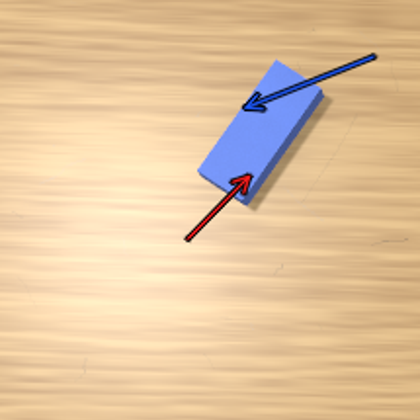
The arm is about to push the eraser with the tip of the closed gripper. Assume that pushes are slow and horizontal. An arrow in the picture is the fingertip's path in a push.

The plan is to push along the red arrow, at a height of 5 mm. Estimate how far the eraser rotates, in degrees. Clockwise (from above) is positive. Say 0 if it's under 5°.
-7
